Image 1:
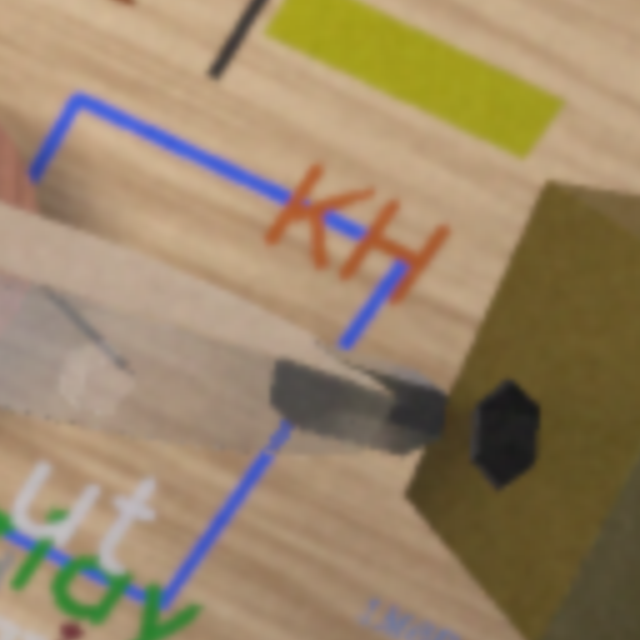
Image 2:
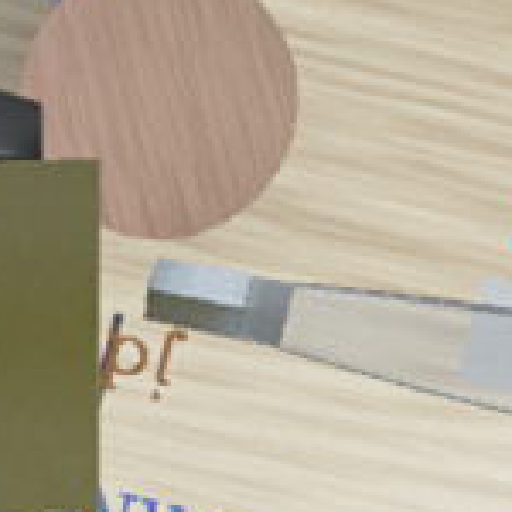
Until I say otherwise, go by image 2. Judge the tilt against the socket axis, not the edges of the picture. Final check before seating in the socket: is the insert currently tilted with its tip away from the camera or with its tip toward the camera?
It is tilted with its tip 16.5° away from the camera.
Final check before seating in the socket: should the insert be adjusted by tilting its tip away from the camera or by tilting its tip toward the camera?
It should be adjusted by tilting its tip 16.5° toward the camera.
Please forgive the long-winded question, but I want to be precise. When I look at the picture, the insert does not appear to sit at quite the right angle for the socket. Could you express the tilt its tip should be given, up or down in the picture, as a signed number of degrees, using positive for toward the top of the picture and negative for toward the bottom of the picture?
-12.1°
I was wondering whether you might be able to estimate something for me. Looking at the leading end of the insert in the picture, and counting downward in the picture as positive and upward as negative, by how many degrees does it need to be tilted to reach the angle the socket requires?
+12.1°
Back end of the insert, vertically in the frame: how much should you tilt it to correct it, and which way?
12.1°, up
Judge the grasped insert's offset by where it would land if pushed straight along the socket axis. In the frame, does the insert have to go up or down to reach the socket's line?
It has to go down in the frame.
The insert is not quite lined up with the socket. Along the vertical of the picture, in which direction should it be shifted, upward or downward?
Downward
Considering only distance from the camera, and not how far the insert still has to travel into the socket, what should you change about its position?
Move it closer to the camera
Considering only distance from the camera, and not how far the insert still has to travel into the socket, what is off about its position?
It is too far from the camera
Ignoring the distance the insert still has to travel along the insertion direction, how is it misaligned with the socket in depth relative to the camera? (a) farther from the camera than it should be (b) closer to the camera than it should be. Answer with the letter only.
a
